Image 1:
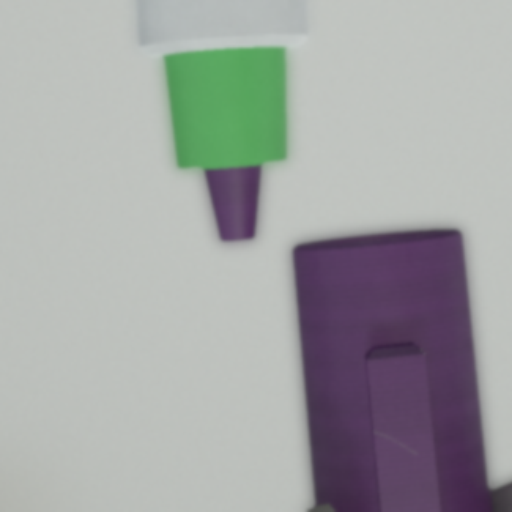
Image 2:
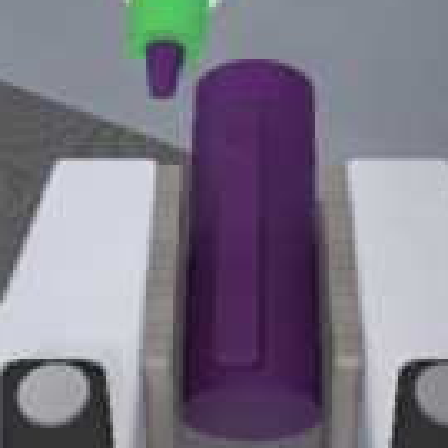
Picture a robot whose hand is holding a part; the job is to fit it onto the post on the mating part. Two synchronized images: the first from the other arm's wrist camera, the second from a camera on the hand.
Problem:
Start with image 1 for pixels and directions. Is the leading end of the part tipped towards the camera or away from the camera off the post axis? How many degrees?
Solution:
Away, 3°
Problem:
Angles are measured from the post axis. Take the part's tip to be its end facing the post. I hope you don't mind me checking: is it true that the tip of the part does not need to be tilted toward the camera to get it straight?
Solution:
No
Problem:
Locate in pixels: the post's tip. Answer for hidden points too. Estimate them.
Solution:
(238, 240)
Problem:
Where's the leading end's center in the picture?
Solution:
(376, 235)
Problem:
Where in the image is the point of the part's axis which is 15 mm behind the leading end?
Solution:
(399, 473)
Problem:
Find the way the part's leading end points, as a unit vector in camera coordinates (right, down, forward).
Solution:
[-0.10, -0.99, 0.10]
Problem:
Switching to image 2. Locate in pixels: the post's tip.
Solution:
(162, 93)
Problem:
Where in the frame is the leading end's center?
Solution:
(254, 91)
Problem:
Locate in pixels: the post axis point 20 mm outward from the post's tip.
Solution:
(146, 293)
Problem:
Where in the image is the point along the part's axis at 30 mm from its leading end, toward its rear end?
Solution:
(251, 406)
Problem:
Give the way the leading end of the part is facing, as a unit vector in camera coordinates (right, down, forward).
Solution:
[0.01, -0.74, 0.67]
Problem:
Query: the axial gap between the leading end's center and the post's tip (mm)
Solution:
0.4 mm
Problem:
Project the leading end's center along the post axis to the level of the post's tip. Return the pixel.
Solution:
(254, 88)
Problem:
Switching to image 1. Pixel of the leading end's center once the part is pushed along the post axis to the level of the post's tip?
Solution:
(376, 229)
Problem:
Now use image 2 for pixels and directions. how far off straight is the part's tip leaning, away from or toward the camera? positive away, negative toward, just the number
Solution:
+3°
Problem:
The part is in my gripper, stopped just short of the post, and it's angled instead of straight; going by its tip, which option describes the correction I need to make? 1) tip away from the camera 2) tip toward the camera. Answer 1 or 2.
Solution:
2
